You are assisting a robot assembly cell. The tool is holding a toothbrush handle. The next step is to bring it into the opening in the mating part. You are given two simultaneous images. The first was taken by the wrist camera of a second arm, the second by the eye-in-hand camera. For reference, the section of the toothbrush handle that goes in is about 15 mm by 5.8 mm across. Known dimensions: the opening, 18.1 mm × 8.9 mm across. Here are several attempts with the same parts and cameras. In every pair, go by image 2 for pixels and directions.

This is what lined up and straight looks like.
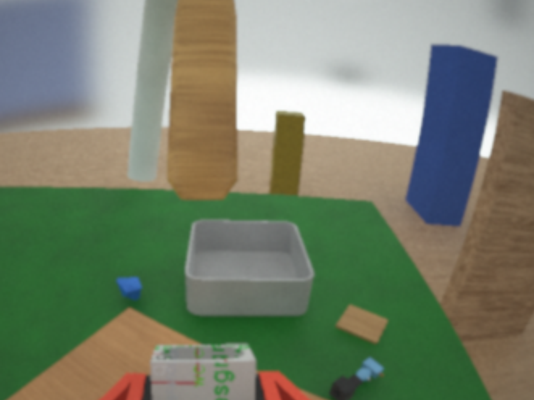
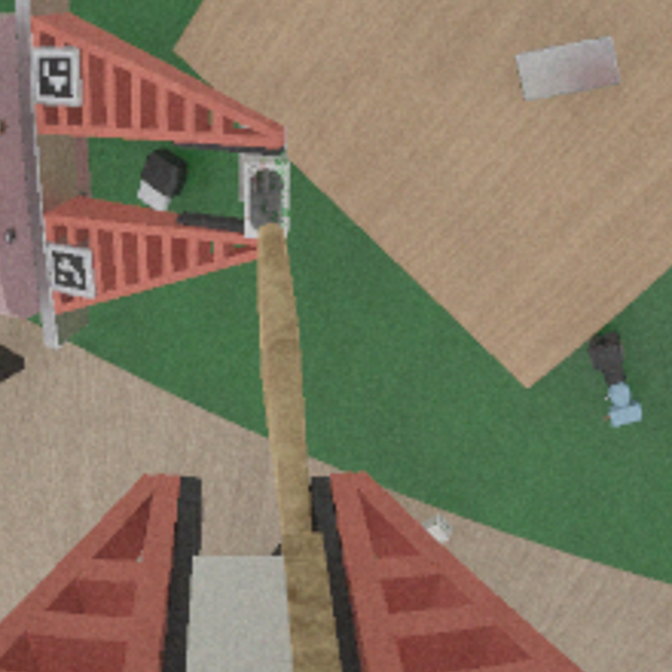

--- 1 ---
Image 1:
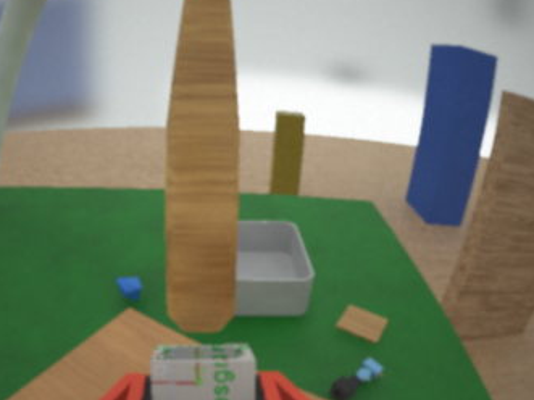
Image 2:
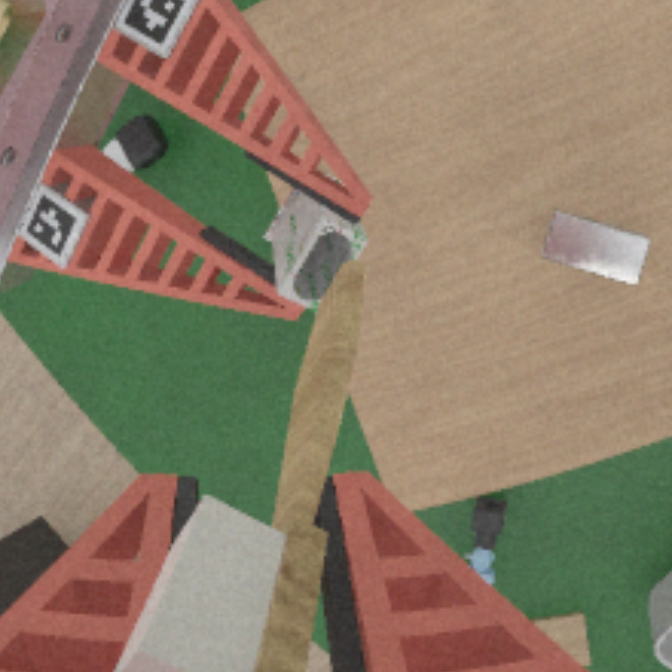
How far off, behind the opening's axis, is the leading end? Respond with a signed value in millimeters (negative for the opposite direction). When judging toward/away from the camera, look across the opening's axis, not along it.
3
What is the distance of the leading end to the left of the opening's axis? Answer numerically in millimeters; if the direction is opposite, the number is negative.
-4
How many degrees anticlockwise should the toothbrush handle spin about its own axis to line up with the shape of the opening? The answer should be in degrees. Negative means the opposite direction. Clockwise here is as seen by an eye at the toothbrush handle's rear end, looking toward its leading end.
-1
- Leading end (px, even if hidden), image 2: (343, 284)
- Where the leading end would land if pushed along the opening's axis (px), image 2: (341, 276)
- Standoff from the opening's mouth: 4 mm

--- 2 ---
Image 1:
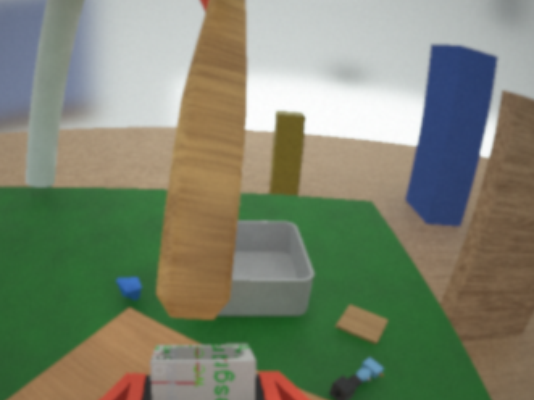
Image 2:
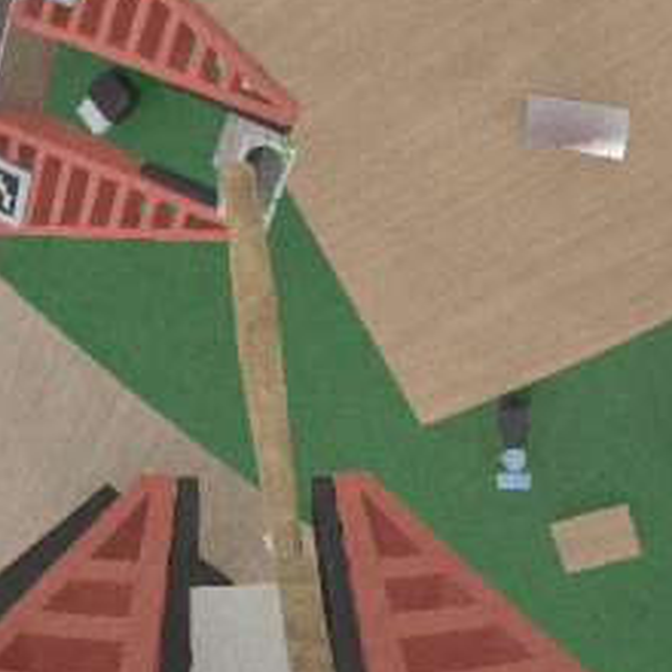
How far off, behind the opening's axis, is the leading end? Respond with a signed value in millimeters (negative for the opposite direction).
-4
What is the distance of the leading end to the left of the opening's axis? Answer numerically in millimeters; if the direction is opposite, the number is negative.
4
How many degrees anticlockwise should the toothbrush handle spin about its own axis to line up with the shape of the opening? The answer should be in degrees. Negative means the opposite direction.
-18
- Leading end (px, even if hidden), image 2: (238, 183)
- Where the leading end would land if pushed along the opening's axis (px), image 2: (238, 168)
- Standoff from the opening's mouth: 9 mm

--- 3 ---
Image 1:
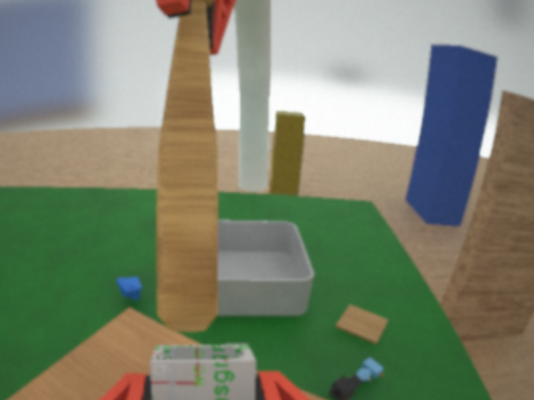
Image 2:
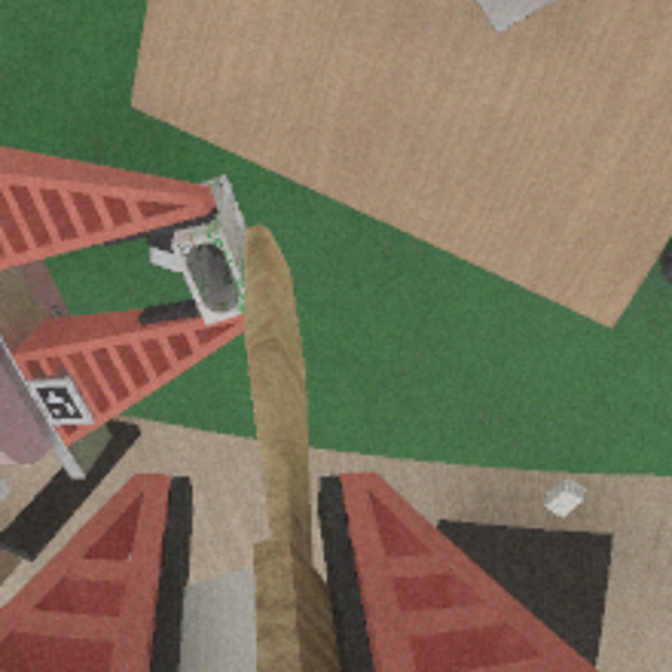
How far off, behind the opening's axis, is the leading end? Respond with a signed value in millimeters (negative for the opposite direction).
-8
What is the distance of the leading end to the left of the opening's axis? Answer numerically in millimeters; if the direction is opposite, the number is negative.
-12
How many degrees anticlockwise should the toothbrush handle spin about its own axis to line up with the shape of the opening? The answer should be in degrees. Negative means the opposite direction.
-6
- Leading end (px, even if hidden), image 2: (267, 248)
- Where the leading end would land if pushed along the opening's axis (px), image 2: (266, 245)
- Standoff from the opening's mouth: 2 mm

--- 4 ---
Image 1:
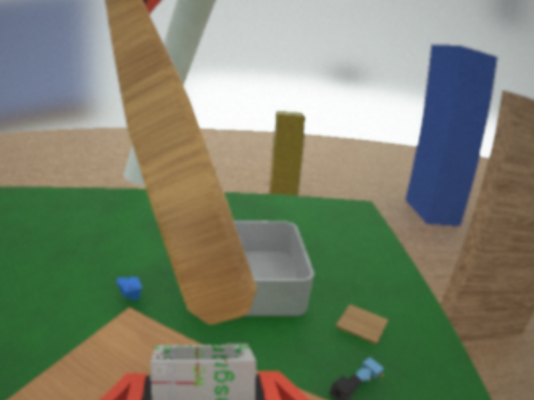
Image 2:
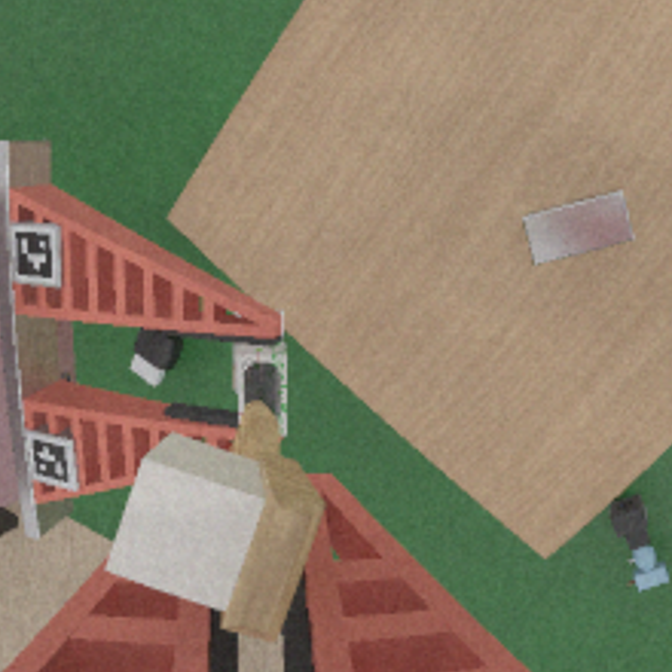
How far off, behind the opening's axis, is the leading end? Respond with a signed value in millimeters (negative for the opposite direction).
5
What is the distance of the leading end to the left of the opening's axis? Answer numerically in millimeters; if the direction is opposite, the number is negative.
3
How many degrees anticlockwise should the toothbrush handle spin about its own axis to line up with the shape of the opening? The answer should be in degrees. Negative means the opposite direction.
19
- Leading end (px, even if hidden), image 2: (249, 430)
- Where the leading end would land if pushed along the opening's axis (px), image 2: (249, 416)
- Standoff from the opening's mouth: 9 mm
